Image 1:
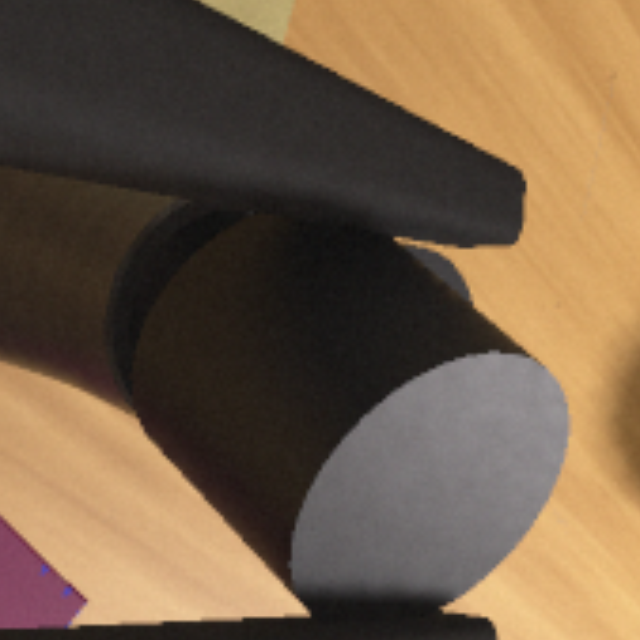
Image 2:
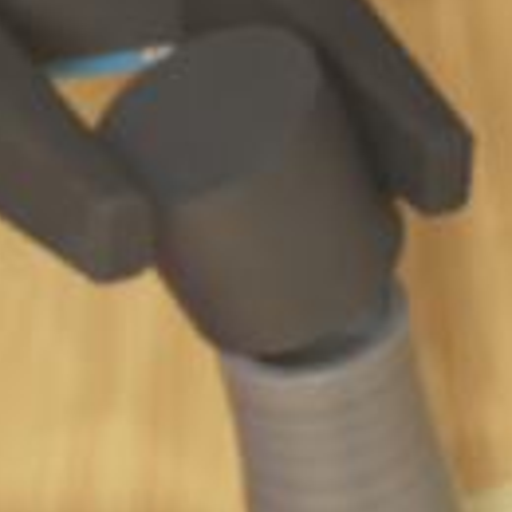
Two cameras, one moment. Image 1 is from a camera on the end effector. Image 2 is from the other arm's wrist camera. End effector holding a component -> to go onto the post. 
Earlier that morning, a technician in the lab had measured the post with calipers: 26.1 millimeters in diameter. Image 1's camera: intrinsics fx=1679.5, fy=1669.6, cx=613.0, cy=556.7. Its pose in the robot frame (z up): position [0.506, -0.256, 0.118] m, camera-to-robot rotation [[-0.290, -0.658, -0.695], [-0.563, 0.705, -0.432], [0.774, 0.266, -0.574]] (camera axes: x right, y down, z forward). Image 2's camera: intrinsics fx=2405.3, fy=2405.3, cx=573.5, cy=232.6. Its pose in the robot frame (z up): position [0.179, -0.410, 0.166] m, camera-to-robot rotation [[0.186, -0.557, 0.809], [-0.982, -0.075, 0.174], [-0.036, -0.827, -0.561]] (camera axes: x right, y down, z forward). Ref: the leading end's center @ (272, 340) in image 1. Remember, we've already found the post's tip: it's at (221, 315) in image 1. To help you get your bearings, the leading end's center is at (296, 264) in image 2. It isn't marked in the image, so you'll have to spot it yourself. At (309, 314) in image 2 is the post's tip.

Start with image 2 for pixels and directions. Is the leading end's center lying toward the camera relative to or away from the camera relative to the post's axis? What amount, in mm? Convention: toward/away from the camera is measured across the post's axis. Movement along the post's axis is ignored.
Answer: 0 mm

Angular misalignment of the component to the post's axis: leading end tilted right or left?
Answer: right

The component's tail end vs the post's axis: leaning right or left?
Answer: left

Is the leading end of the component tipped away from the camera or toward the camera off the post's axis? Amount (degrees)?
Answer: away, 5°

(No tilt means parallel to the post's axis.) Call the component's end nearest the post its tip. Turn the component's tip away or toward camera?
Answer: toward
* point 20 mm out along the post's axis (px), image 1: (352, 371)
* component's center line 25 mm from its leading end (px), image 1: (422, 484)
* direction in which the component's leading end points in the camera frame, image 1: [-0.64, -0.58, 0.50]
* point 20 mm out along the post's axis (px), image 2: (280, 188)
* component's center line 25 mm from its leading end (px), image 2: (209, 126)
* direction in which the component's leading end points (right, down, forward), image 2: [0.34, 0.67, 0.66]
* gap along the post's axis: 8 mm
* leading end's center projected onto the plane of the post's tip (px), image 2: (307, 315)
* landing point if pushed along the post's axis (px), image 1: (220, 318)
